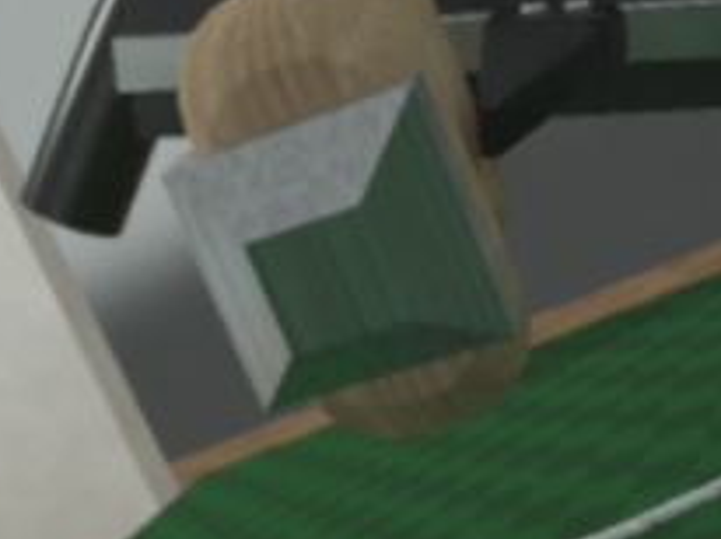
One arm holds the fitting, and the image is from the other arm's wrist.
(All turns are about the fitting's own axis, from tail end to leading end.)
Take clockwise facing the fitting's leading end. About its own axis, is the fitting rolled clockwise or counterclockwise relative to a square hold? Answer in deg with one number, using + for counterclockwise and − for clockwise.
18
